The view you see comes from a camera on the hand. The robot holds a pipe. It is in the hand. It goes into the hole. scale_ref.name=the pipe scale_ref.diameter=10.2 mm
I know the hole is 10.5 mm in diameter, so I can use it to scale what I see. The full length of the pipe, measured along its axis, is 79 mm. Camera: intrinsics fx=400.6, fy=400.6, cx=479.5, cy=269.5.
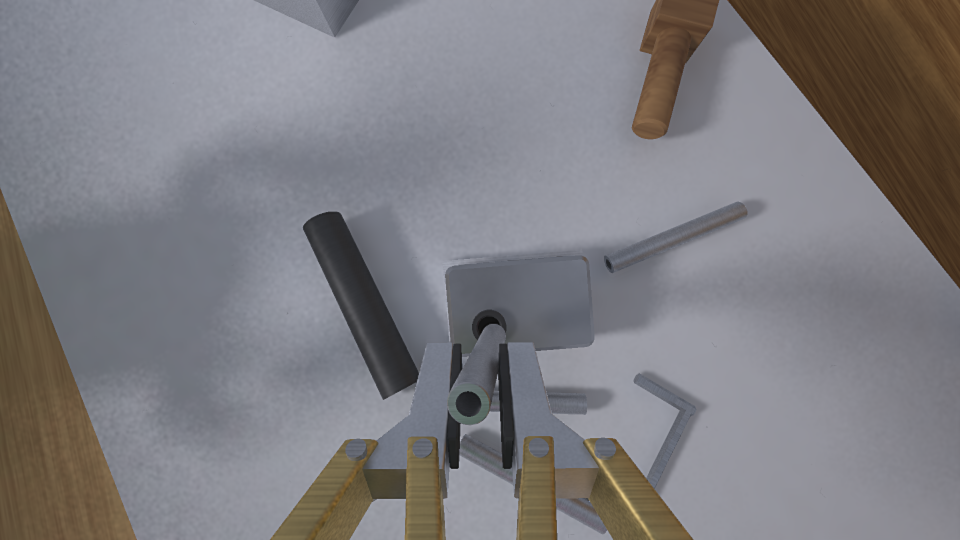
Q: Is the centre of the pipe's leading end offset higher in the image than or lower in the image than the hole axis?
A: Lower

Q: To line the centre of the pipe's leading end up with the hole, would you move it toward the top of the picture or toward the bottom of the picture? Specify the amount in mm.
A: Up, 1 mm

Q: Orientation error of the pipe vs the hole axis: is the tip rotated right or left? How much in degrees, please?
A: Right, 6°

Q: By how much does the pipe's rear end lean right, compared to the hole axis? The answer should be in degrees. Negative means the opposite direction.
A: -6

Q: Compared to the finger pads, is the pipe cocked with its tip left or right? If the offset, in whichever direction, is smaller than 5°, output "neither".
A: Right

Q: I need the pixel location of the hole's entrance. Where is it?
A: (489, 327)

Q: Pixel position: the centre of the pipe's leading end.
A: (493, 335)

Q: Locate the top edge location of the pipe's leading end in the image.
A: (493, 323)

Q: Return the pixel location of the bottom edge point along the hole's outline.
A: (489, 338)

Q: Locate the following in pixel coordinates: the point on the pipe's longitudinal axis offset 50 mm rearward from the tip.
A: (481, 368)

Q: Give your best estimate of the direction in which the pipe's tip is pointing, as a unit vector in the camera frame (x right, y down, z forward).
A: [0.11, -0.04, 0.99]

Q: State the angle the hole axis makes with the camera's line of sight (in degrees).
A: 10°

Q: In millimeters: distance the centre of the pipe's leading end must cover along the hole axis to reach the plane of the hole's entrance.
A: Hard to tell from nearly end-on: probably 1 to 21 mm. A side view would help.

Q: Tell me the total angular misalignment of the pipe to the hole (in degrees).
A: 6°
